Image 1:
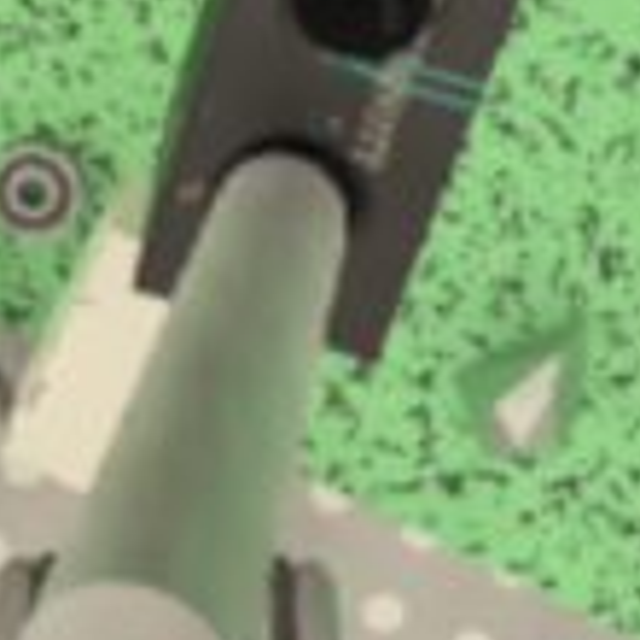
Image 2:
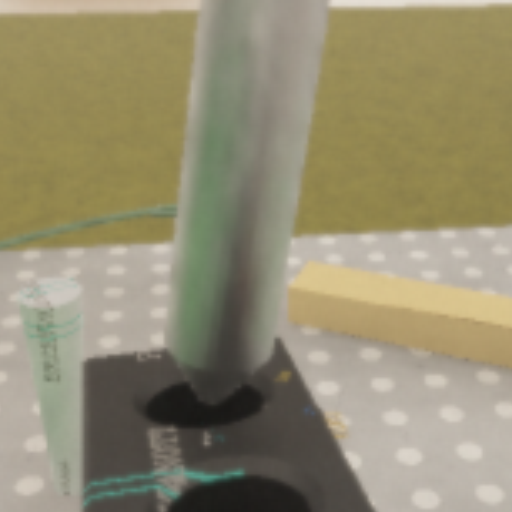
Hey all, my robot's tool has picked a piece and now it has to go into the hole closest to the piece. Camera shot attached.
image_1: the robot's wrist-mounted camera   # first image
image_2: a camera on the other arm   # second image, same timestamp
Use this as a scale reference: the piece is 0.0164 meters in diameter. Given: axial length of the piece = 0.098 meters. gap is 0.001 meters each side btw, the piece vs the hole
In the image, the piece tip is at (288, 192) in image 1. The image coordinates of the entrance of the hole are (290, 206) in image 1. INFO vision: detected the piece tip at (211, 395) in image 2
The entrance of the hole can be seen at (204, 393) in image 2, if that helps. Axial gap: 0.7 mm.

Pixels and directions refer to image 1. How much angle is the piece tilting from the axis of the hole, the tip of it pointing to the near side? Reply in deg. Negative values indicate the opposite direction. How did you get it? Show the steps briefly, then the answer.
If it were straight, the piece would be seen about 33° from end-on
It's seen about 21° from end-on
Its rear end leans 33 - 21 = 12° to the near side, so its tip points to the far side
=> -12

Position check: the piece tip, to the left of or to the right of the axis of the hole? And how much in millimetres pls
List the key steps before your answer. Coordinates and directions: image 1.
Tip at (288, 192), hole at (290, 206)
Gap along the axis ≈ 0.7 mm
Pushed straight in, it lands at (289, 189)
Its miss has a component of 2.0 px left
Scale that way ≈ 7.62 px/mm
Offset = 2.0 / 7.62 = 0.3 mm
=> 0.3 mm left

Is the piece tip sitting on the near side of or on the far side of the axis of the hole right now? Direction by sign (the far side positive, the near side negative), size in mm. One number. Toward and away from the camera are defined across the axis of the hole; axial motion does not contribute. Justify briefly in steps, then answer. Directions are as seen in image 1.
Image 1: tip at (288, 192), hole at (290, 206)
Image 2: tip at (211, 395), hole at (204, 393)
Let g be the gap along the axis, d the offset away from image 1's camera, and s the offset to the right in image 1
s ≈ -0.3 mm
In image 1 it looks -1.7 mm out along the axis: 0.55 g + 0.84 d = -1.7
In image 2 it looks -0.4 mm out along the axis: 0.9 g + 0.41 d - 0.15 s = -0.4
Solving: g = 0.6 mm, d = -2.4 mm
=> -2.4
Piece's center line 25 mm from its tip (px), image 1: (263, 270)
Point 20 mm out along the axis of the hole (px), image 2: (195, 271)
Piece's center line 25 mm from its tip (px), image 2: (231, 250)
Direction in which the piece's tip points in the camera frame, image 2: [-0.14, 0.91, 0.39]
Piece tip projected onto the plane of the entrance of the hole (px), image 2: (211, 399)
